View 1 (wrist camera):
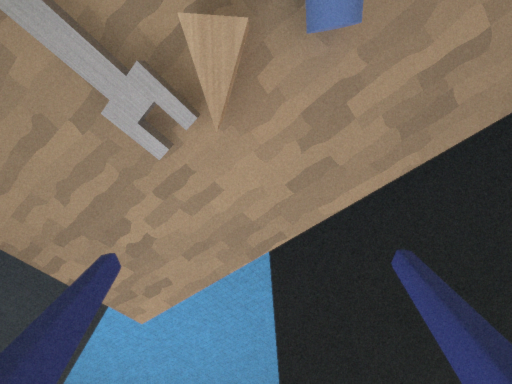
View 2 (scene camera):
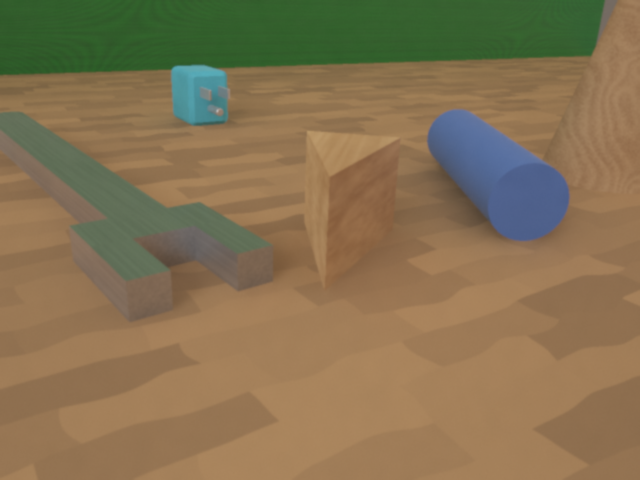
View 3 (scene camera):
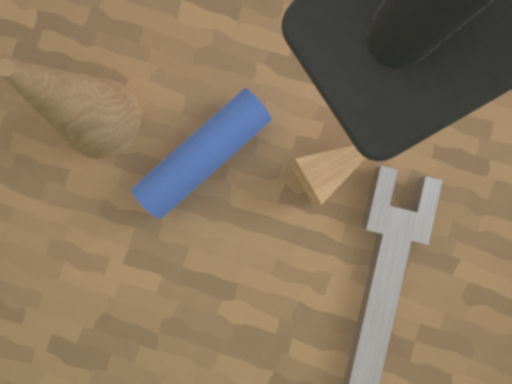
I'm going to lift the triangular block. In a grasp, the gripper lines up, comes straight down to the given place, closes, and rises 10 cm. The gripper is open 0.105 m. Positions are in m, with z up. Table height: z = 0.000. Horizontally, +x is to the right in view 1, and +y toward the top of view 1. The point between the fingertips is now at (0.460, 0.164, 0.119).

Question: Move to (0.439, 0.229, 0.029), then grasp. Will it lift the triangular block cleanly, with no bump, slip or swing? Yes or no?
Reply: Yes

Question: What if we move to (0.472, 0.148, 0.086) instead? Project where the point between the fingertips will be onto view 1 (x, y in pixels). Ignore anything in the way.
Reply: (279, 231)

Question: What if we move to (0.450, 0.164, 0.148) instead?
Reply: (220, 340)

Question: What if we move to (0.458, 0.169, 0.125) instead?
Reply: (253, 262)

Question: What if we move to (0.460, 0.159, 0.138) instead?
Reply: (257, 314)
